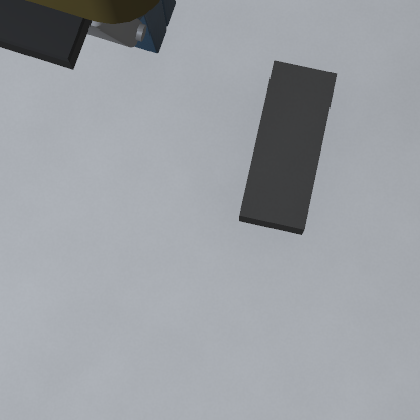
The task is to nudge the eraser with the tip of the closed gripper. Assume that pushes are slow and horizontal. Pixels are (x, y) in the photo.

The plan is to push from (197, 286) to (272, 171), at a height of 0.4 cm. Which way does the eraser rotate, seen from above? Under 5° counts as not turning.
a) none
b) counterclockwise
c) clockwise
a
